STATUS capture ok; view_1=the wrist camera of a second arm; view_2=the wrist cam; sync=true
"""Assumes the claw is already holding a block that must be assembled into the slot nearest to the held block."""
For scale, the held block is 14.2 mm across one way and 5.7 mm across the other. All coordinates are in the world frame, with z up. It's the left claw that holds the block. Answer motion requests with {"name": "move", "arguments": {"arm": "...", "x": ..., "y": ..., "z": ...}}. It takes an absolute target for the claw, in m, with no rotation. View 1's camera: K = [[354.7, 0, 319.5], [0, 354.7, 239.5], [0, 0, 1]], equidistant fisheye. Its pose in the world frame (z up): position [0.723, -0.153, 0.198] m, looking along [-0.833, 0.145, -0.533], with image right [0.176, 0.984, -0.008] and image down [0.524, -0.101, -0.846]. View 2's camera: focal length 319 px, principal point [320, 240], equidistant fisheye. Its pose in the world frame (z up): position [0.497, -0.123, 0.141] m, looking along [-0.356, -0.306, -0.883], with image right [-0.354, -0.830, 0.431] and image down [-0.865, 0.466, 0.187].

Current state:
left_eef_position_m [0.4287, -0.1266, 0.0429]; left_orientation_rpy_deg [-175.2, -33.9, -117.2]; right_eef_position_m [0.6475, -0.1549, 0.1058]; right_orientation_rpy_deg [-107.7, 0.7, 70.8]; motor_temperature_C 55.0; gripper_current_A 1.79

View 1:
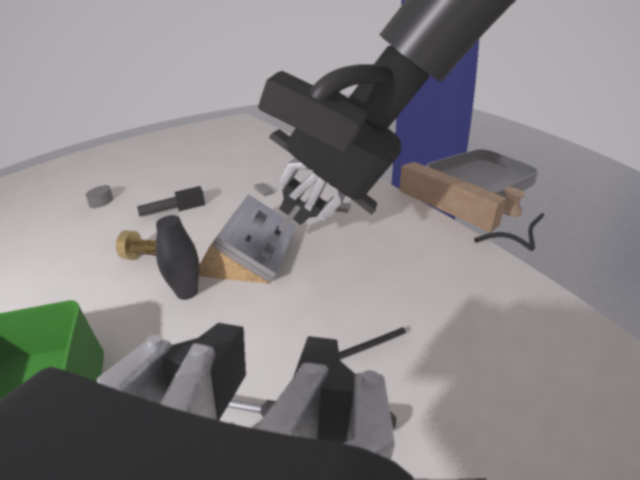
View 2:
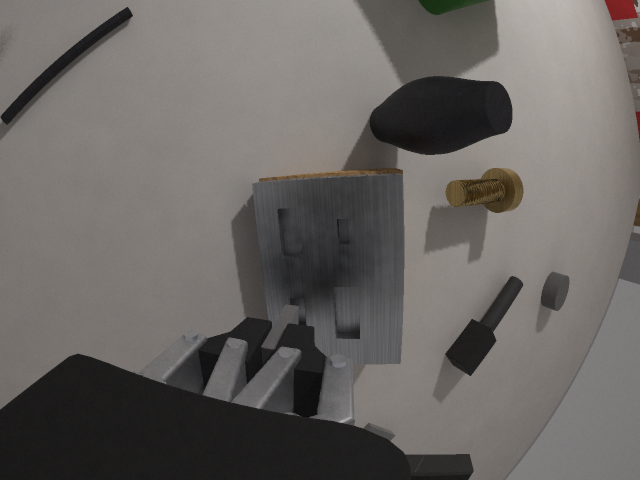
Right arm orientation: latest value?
[-107.7, 0.7, 70.8]
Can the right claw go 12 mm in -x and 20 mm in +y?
{"name": "move", "arguments": {"arm": "right", "x": 0.6355, "y": -0.1349, "z": 0.1058}}
